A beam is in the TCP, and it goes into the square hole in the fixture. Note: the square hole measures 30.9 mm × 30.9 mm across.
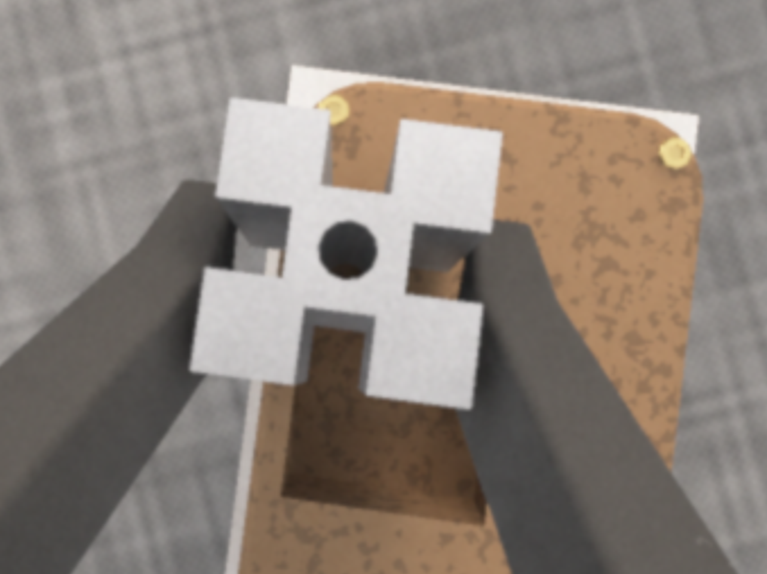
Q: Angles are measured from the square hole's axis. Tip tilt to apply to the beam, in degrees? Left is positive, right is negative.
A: -1.5°
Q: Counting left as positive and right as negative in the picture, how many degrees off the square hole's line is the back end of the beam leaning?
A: -1.5°
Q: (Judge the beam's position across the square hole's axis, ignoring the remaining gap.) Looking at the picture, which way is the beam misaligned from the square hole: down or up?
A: Up
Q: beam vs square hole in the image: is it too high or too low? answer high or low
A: high
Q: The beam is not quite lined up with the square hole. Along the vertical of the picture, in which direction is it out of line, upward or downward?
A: Upward
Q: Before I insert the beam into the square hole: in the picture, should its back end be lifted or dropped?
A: Dropped
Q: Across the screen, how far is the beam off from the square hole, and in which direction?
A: 7 mm to the left
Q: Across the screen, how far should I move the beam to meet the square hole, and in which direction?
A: 7 mm to the right
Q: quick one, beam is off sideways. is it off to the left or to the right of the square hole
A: to the left
